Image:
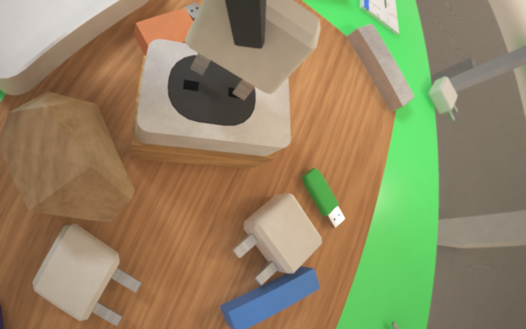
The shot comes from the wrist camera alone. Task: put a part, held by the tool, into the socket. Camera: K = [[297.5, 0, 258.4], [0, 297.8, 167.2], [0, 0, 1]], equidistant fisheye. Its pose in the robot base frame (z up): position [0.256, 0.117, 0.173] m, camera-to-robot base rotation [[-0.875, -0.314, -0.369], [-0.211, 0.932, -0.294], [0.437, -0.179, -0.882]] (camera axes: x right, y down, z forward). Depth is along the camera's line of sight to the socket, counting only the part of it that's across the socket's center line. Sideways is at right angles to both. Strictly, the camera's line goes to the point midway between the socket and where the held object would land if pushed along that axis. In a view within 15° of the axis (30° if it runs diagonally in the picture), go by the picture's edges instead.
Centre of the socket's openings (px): (213, 89)
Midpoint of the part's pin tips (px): (218, 82)
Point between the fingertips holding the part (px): (258, 29)
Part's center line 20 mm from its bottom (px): (237, 52)
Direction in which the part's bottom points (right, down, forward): [-0.49, 0.39, 0.78]
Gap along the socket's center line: 7 mm
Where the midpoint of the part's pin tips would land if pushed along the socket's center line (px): (213, 89)
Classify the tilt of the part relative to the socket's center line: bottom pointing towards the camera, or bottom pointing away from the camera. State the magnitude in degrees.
14 deg towards
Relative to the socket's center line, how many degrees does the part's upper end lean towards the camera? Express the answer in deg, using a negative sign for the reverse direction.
-14
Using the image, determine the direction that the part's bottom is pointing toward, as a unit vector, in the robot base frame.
[0.01, 0.24, -0.97]
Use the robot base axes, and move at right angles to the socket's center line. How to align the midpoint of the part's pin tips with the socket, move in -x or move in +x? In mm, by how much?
0 mm
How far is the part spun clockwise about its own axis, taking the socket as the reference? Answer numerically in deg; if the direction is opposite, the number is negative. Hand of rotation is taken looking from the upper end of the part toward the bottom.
24
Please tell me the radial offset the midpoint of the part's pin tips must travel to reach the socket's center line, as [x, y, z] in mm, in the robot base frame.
[-0.2, 0.0, 0.0]
